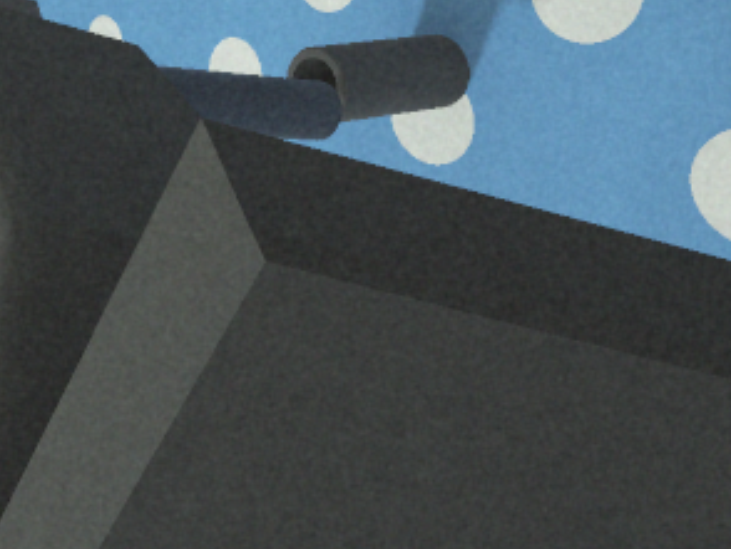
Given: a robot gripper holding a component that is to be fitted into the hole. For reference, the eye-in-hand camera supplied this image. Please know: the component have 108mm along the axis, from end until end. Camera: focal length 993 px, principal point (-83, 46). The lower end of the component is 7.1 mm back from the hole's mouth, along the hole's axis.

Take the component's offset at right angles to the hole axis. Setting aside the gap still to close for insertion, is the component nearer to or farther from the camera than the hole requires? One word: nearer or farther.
nearer
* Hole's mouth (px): (314, 86)
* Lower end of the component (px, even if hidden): (322, 111)
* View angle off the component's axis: 44 deg
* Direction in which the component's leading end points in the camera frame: [0.91, 0.09, 0.41]
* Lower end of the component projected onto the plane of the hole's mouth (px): (352, 107)
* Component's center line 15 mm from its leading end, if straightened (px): (253, 120)
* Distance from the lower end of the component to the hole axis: 9.1 mm
